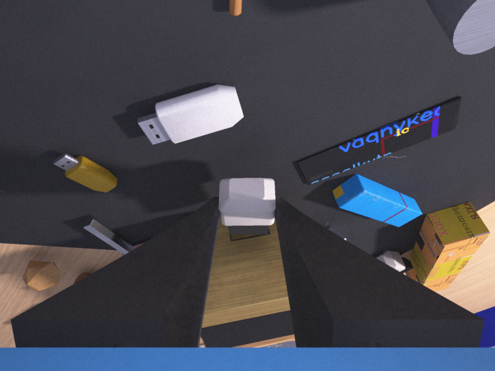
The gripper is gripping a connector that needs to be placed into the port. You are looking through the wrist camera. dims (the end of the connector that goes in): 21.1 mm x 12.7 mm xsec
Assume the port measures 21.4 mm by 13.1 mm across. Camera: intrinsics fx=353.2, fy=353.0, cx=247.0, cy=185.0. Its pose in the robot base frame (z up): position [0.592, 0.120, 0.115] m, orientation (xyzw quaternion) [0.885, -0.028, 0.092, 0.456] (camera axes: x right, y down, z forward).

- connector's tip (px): (248, 223)
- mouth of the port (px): (248, 226)
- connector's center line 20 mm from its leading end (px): (247, 207)
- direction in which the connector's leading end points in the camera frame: [0.02, 0.51, 0.86]
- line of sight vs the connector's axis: 24°
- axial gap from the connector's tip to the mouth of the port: 11 mm
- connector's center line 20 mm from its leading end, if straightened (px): (248, 204)
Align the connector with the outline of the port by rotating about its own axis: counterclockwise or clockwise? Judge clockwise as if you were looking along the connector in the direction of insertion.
counterclockwise
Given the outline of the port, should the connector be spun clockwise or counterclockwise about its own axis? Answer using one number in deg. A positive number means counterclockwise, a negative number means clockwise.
11
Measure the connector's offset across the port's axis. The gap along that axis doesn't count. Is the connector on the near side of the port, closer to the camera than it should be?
Yes
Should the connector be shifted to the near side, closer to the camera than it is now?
No
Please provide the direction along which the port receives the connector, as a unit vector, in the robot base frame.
[0.05, -1.00, 0.00]
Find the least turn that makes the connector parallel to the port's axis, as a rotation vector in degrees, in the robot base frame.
[-5, 0, -2]
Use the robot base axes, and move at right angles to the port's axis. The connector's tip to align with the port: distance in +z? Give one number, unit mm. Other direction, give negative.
-4
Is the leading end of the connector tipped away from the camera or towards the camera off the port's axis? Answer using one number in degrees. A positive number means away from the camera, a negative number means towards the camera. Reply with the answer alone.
5
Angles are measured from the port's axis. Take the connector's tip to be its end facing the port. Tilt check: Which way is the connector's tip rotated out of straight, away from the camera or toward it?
The tip is rotated 5° away from the camera.
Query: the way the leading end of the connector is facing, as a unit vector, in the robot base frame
[0.07, -0.99, -0.08]
